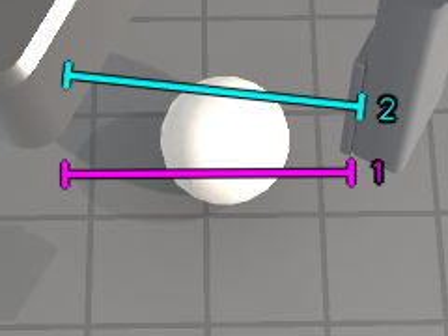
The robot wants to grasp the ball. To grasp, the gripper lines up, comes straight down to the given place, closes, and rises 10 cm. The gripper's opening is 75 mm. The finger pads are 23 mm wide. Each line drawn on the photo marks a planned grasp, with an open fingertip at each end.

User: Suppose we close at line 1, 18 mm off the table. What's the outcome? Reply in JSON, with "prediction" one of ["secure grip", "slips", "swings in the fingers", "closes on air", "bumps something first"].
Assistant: {"prediction": "secure grip"}
